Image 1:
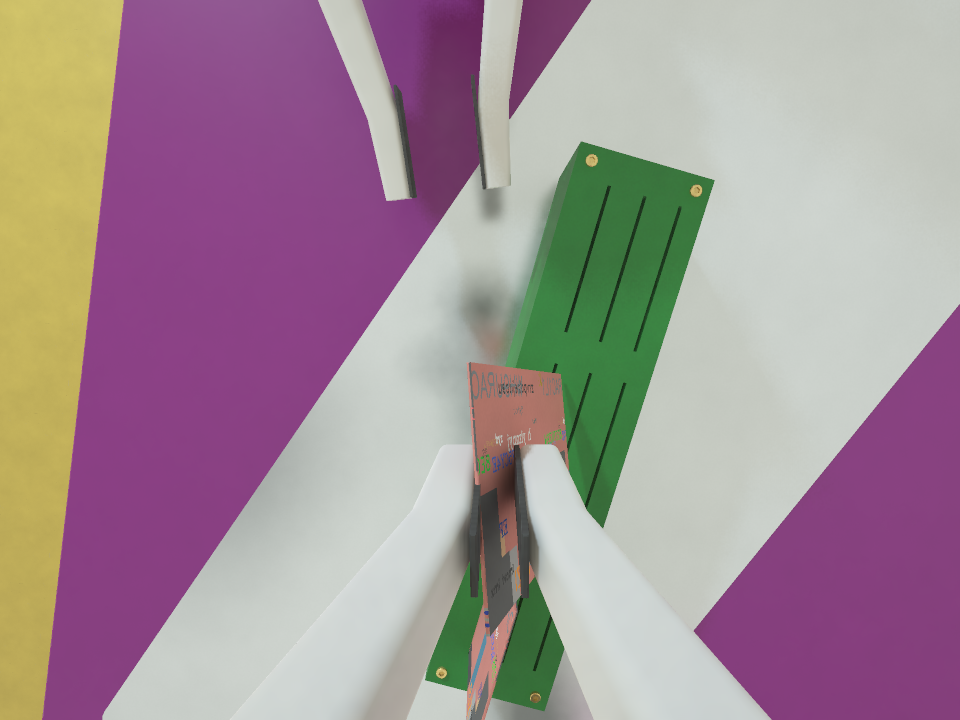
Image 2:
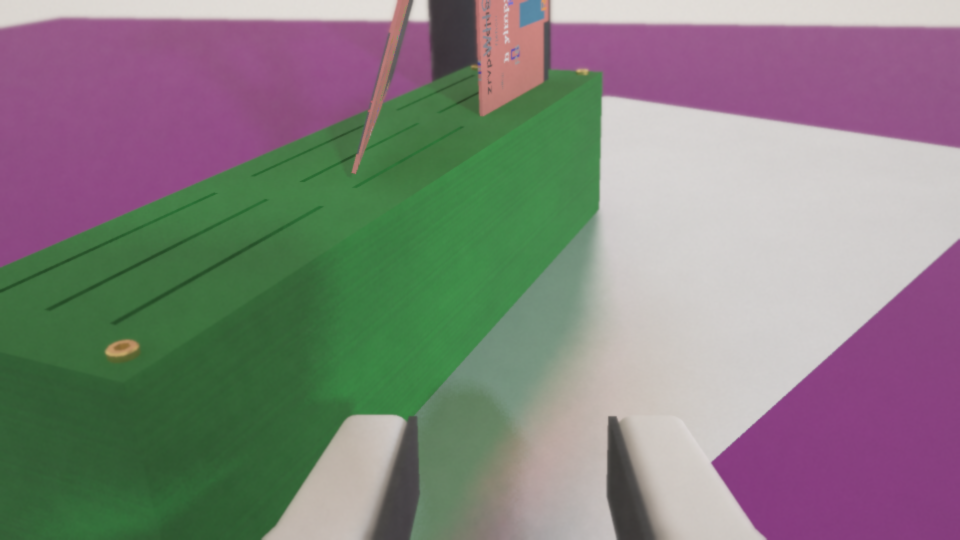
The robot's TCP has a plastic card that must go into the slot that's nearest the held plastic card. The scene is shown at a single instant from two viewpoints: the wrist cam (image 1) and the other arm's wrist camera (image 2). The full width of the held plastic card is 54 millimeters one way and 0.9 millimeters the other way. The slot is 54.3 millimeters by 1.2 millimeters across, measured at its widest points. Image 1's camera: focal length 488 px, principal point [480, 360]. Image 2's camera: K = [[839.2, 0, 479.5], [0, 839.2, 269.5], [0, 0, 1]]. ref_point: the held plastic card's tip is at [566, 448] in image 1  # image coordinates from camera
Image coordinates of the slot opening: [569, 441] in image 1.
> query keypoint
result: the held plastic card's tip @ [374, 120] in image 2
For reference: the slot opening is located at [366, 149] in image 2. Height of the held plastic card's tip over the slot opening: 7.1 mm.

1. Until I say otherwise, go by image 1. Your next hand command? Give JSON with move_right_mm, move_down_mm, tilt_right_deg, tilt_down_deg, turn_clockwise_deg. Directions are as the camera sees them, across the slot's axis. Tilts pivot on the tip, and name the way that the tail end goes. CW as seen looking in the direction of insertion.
{"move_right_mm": 2.6, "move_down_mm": -0.3, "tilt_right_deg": 21, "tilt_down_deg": 9, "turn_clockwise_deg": 22}
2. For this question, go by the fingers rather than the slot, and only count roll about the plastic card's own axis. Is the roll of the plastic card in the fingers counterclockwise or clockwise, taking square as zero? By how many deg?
4 degrees counterclockwise
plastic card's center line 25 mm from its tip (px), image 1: [549, 456]
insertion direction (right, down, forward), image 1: [0.01, -0.11, 0.99]
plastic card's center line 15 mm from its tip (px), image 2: [389, 64]
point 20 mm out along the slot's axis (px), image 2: [358, 66]
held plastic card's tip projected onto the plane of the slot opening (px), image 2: [376, 149]
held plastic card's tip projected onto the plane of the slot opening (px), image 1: [562, 442]
